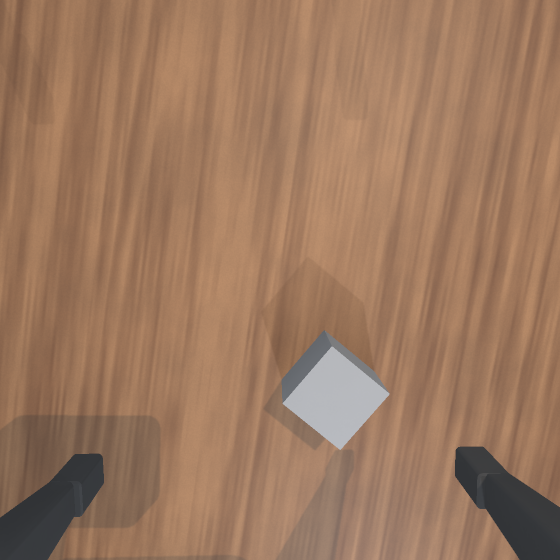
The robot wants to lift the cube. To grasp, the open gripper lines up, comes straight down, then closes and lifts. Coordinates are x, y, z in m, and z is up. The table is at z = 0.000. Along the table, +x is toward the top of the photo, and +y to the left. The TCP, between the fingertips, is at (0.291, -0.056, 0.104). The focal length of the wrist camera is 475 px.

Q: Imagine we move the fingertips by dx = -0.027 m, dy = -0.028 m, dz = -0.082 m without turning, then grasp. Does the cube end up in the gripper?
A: No.

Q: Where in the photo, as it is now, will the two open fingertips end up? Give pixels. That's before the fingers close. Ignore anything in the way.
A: (224, 437) and (446, 433)

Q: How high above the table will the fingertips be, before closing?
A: 0.021 m
